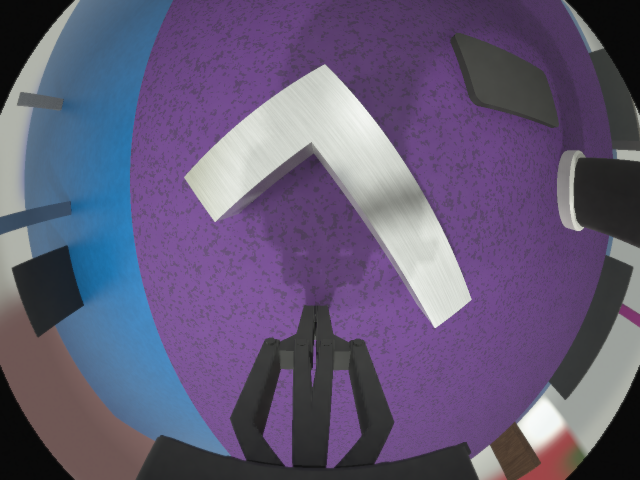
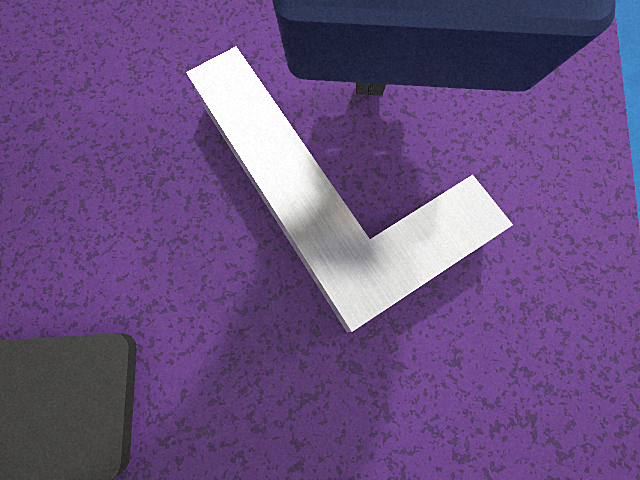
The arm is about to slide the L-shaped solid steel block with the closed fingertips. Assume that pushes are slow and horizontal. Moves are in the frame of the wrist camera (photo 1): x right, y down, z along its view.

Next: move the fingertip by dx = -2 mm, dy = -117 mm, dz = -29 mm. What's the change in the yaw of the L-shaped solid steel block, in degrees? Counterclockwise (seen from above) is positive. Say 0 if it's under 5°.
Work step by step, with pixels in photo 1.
The push goes from (315, 314) to (311, 117).
In photo 1, it goes mostly up.
The center of mass is at (351, 192).
The push's line passes left of the center of mass.
Pushing up, left of the center of mass, turns it clockwise.
Answer: -22

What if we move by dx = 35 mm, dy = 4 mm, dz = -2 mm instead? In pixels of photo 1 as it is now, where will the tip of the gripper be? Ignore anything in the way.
(368, 319)

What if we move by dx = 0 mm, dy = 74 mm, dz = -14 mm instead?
(316, 410)
